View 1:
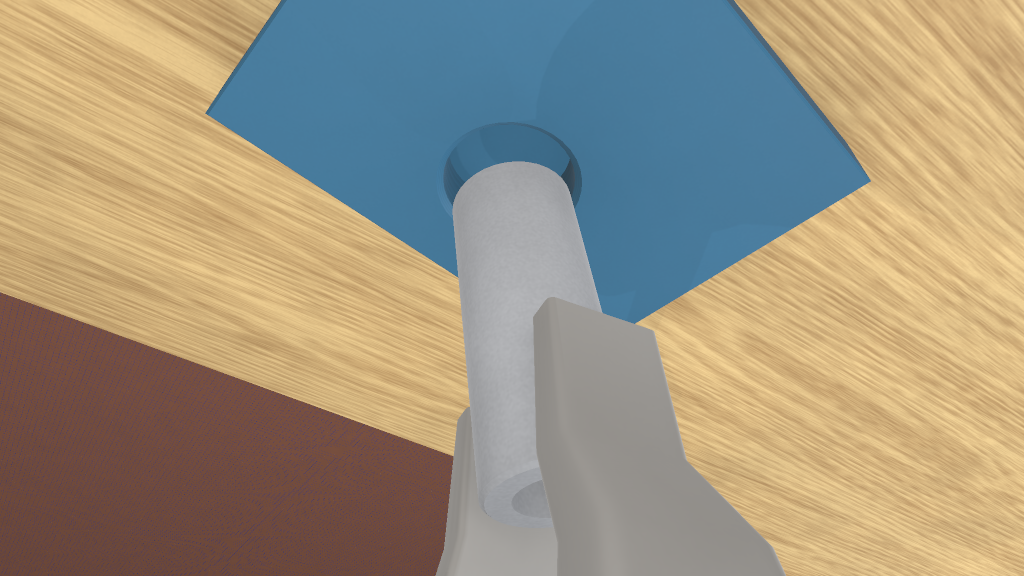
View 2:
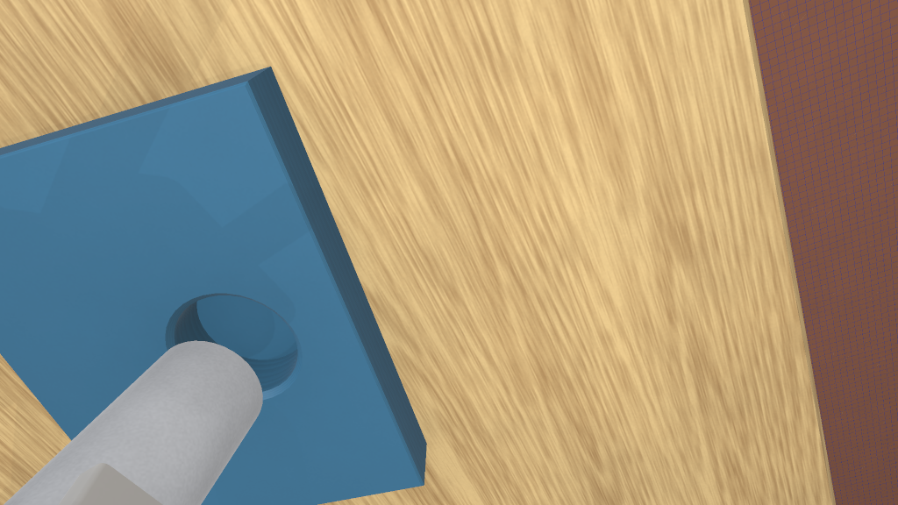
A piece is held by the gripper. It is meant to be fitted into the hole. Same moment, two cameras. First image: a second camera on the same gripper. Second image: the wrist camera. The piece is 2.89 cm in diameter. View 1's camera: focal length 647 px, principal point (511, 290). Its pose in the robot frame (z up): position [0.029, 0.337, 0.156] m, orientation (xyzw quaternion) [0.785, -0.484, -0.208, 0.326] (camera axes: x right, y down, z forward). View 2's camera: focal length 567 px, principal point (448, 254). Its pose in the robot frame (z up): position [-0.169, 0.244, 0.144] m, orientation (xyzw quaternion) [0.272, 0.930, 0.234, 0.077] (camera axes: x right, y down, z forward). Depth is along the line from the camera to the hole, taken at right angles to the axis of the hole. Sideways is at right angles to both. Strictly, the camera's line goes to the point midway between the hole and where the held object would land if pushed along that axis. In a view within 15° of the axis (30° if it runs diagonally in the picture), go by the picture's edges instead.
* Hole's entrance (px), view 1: (509, 186)
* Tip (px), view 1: (512, 209)
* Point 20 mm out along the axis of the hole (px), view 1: (507, 236)
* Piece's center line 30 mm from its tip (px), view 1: (529, 304)
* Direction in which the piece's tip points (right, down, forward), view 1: [-0.12, -0.76, 0.64]
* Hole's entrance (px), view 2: (234, 350)
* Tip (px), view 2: (208, 389)
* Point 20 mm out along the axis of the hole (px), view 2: (206, 400)
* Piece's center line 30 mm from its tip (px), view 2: (140, 471)
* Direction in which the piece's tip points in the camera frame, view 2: [0.09, -0.36, 0.93]
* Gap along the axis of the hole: 13.4 mm
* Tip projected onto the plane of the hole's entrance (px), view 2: (227, 356)
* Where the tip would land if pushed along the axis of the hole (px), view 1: (512, 176)
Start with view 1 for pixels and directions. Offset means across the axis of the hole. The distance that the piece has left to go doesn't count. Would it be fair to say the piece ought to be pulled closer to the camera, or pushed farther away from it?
pushed
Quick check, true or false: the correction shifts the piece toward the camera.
False
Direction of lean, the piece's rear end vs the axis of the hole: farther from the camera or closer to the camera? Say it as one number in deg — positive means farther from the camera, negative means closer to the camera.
4
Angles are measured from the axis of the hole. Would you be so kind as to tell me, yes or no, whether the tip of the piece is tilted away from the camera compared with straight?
No
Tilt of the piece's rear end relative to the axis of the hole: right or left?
Right
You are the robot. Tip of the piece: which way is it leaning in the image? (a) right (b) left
b
